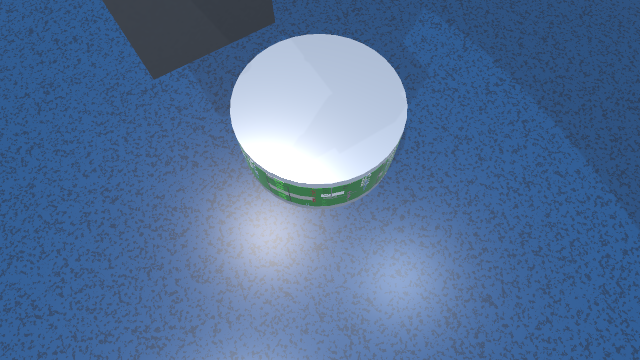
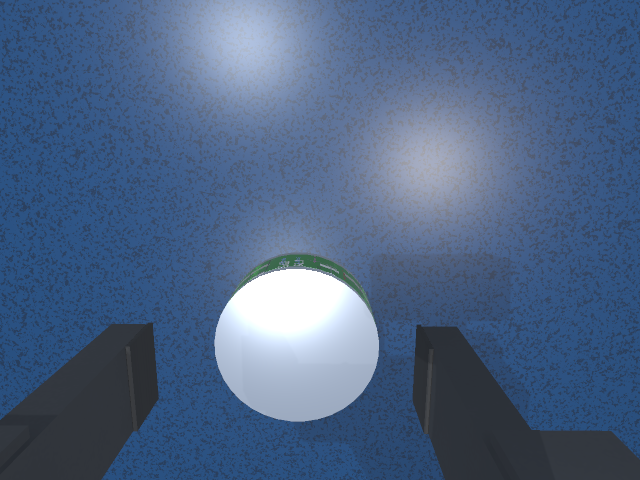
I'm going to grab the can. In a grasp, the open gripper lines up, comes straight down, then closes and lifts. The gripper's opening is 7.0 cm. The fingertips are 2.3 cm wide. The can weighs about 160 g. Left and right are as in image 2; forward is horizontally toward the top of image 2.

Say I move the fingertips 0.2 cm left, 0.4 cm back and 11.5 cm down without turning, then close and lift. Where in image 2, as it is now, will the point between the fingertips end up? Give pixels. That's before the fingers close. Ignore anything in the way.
(300, 263)

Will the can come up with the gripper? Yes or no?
No

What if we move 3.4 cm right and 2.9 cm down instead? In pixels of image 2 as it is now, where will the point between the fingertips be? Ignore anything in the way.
(394, 320)

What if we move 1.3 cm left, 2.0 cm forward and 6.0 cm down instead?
(264, 242)

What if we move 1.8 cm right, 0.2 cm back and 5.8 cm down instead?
(342, 297)

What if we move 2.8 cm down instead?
(292, 321)

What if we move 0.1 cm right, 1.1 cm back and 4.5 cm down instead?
(299, 331)

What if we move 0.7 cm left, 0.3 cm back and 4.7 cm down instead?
(275, 308)

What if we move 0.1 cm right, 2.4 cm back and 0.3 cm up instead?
(288, 446)

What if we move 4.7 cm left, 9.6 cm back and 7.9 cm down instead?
(205, 464)
